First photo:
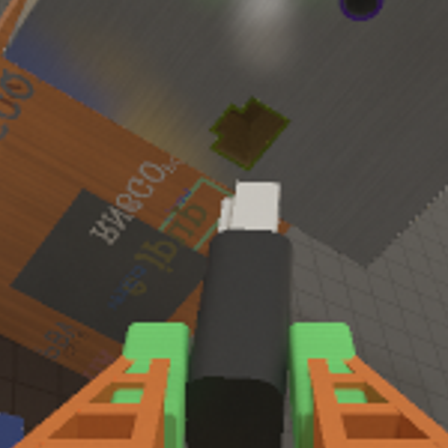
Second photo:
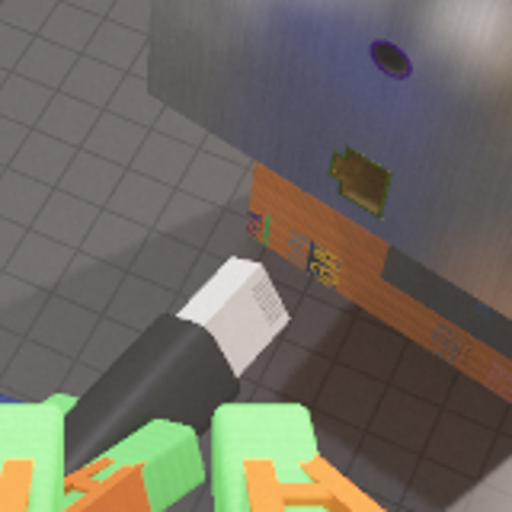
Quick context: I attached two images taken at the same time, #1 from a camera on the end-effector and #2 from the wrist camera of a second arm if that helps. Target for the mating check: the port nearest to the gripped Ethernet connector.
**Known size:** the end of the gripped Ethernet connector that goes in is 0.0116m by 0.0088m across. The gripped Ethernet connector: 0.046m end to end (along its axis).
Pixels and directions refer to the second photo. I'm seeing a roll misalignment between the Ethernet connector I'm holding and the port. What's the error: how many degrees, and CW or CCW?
34° CCW
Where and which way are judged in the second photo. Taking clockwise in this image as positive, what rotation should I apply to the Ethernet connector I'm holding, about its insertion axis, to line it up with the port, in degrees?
+34°
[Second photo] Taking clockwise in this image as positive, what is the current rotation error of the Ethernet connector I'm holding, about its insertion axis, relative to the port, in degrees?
-34°
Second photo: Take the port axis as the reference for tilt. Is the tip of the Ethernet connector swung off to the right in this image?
Yes.
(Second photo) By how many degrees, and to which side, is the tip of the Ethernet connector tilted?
2° to the right
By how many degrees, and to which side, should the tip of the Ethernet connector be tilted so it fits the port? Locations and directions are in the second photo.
2° to the left
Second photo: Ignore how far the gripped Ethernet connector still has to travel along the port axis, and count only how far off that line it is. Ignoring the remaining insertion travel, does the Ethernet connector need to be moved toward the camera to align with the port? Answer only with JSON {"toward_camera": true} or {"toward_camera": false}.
{"toward_camera": false}
